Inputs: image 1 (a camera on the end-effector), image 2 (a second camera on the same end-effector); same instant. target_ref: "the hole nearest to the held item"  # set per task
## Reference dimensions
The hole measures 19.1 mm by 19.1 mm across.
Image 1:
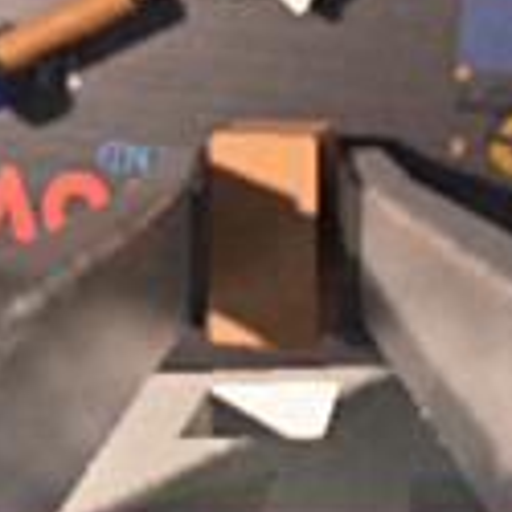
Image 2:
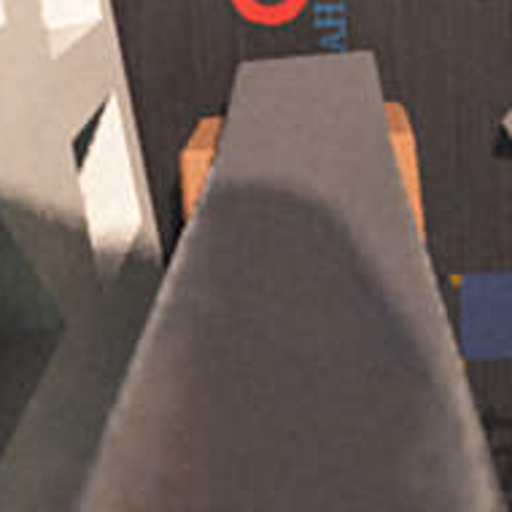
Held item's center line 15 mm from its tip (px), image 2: (310, 181)
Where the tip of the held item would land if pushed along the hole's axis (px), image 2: (115, 205)
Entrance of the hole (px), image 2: (109, 185)
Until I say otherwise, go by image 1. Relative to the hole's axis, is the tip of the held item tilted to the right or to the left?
Left
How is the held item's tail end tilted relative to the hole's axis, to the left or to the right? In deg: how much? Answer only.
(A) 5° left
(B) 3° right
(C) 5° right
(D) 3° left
C
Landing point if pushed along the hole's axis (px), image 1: (283, 407)
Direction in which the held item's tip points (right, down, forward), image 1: [0.00, 1.00, 0.00]
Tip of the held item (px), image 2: (193, 191)
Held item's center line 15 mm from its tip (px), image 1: (276, 223)
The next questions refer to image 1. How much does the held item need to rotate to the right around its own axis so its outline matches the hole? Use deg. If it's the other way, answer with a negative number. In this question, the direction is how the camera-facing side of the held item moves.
5
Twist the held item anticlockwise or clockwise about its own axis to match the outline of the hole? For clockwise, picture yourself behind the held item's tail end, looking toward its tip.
Anticlockwise
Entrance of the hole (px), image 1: (260, 409)
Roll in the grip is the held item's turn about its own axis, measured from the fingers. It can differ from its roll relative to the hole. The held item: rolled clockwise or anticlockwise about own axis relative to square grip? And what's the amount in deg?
14° clockwise
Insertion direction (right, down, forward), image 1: [0.09, 1.00, -0.02]
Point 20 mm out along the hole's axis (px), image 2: (262, 157)
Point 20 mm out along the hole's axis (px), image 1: (247, 264)
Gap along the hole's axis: 10.3 mm
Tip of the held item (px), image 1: (276, 332)
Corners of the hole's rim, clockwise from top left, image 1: (208, 387), (338, 382), (321, 435), (175, 439)
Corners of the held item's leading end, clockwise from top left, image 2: (197, 127), (205, 222), (189, 265), (179, 157)
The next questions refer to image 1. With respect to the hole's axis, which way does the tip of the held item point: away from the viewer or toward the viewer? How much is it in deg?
1° away
